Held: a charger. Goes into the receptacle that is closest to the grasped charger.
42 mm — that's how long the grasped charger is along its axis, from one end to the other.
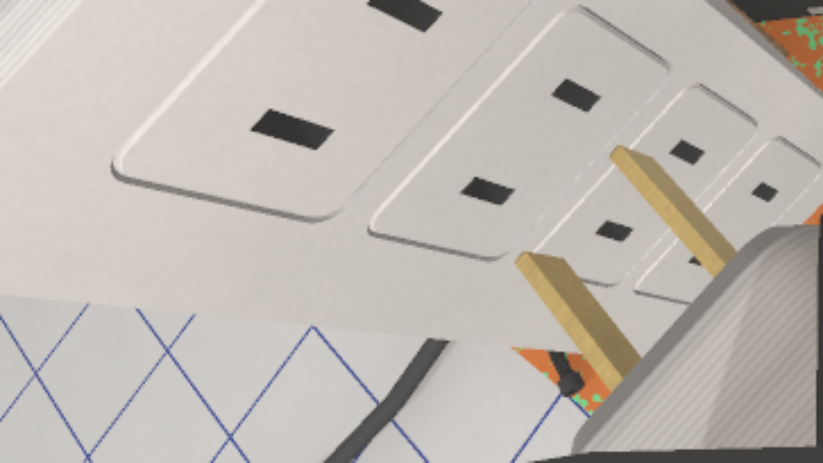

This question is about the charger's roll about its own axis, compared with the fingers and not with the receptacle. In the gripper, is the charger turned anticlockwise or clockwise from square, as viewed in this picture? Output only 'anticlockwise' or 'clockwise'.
clockwise
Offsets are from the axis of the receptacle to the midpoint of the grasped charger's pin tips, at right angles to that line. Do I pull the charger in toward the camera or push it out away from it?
Push it out away from the camera, 2.1 mm.
